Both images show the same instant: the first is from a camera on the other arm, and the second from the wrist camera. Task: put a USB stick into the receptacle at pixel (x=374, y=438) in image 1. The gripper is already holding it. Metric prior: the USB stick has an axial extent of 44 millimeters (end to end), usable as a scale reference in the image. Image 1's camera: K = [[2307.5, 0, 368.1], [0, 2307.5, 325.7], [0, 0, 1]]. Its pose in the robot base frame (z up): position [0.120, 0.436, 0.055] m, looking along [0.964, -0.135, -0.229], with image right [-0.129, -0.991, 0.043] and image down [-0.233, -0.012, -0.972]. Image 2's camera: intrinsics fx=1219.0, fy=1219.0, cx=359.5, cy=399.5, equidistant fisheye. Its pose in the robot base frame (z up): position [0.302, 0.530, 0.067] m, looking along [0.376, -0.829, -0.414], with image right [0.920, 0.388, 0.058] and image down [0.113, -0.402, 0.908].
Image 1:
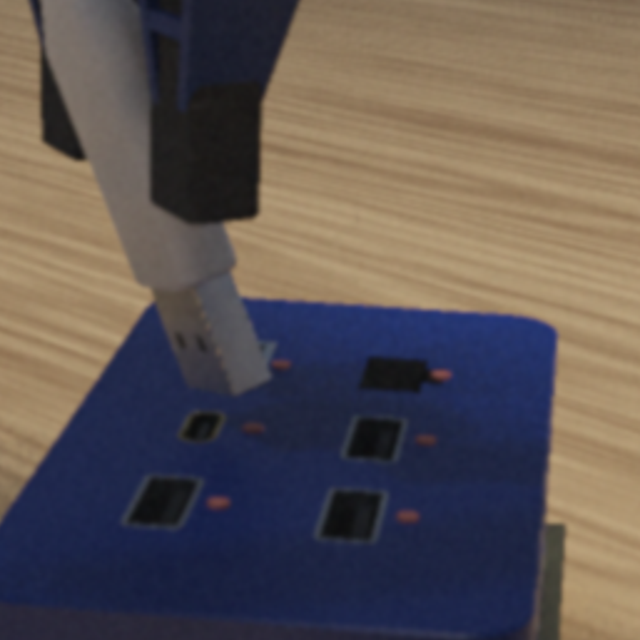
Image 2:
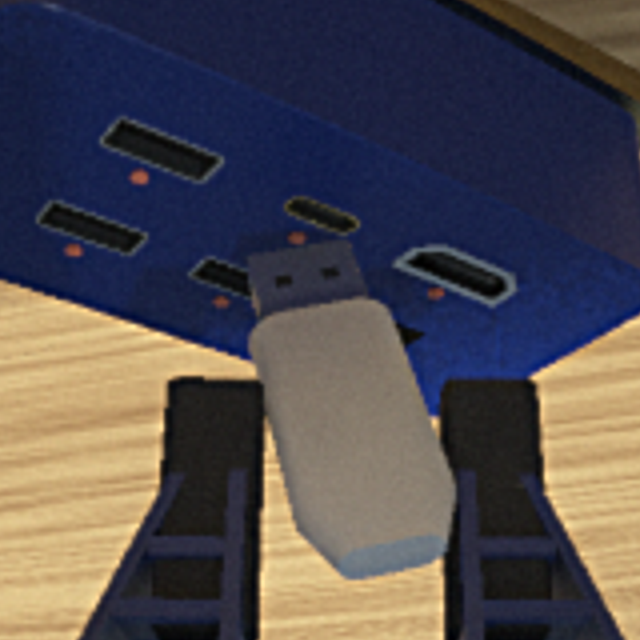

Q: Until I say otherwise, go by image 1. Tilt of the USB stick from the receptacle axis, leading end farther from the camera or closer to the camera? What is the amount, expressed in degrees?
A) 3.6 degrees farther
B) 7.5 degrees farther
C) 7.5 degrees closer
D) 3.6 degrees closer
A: D
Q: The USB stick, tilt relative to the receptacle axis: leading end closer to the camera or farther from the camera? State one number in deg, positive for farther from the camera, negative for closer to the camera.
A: -3.6
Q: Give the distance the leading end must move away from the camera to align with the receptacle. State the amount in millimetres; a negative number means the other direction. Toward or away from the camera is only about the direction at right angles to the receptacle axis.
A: -0.6
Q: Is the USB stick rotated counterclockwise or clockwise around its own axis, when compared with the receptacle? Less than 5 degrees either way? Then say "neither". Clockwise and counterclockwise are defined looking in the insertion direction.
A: Counterclockwise
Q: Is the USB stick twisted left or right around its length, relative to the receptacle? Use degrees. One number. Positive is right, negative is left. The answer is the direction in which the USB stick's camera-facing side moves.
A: 35.6
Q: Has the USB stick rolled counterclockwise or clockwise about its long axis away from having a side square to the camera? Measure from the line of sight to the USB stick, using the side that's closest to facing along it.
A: Counterclockwise
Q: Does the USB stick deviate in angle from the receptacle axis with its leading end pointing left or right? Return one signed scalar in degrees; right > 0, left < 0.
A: 21.6
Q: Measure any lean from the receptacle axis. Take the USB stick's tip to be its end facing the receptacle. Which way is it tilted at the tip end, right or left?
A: right
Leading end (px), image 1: (229, 384)
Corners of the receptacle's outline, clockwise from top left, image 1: (357, 417), (403, 420), (392, 461), (344, 458)
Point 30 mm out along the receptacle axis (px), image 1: (386, 152)
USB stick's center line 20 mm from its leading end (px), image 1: (159, 202)
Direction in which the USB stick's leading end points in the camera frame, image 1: [0.33, 0.91, 0.23]
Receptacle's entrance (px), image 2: (242, 282)
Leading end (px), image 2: (298, 261)
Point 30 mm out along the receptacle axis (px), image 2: (230, 503)
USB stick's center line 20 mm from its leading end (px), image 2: (335, 379)
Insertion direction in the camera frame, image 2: [0.00, -0.89, 0.45]
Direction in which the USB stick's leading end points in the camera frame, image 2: [-0.23, -0.70, 0.68]
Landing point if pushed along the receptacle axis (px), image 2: (299, 223)
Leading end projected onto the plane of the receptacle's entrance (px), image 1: (228, 432)
